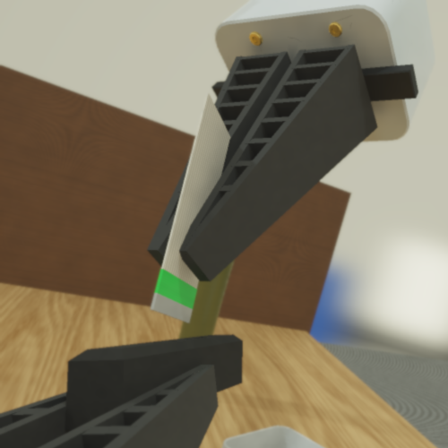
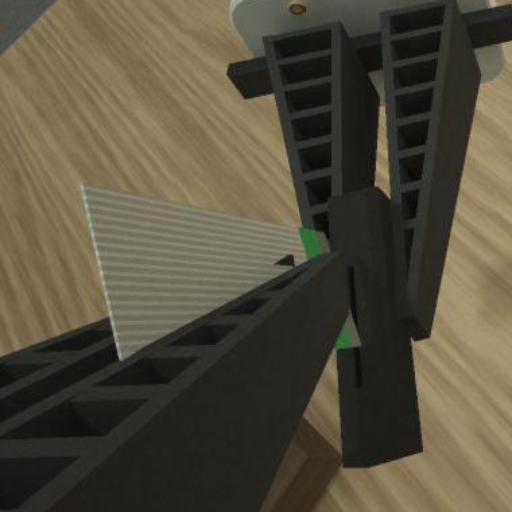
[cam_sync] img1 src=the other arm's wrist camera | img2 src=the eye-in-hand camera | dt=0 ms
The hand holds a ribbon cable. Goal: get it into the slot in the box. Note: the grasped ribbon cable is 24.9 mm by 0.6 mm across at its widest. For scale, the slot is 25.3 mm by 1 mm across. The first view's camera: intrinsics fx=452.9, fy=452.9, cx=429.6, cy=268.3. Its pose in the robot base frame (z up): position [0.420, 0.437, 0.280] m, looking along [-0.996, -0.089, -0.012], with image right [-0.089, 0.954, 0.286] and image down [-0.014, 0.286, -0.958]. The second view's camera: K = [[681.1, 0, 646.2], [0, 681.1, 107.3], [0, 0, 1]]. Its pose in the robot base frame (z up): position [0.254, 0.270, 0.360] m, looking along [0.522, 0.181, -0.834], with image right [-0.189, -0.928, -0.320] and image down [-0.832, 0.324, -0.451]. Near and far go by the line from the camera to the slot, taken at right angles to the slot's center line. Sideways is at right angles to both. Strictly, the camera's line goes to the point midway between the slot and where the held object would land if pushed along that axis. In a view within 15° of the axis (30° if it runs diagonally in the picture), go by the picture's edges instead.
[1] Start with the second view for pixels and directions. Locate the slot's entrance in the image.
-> [354, 324]

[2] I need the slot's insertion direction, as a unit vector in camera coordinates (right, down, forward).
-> [-0.01, 0.47, 0.88]

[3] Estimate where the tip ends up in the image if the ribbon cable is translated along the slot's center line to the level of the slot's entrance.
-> [352, 295]

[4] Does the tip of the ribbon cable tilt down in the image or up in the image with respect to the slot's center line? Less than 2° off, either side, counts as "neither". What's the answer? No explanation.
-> up

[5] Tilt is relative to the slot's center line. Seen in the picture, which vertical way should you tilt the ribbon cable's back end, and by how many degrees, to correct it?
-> Up, 12°

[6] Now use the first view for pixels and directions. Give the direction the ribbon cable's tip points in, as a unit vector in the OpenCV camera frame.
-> [-0.10, 0.96, -0.26]

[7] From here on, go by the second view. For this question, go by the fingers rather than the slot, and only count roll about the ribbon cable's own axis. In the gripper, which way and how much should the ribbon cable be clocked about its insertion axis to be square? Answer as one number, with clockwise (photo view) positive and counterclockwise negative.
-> 23°

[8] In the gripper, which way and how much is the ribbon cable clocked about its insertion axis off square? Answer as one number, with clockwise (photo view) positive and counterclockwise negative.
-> -23°

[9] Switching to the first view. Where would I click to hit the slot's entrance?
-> [184, 339]

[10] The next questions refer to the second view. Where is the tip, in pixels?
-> [341, 288]

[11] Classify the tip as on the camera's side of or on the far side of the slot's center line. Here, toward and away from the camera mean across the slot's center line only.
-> far side

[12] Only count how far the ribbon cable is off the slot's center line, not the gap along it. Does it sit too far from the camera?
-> Yes.

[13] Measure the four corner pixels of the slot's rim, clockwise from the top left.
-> [347, 267], [352, 266], [361, 386], [356, 387]

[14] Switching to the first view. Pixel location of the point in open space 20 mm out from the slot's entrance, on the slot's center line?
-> [186, 266]

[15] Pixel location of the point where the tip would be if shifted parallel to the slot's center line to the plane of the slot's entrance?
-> [171, 341]

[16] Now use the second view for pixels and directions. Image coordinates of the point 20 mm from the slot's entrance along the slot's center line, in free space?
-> [313, 304]

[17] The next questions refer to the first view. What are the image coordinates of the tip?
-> [171, 316]

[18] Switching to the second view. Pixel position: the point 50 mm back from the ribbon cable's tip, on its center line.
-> [158, 277]

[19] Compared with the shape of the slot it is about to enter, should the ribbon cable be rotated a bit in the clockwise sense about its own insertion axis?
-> Yes

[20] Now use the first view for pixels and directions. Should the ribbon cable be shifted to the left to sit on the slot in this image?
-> No

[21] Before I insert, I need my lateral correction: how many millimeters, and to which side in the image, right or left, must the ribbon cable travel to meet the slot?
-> 3 mm, right
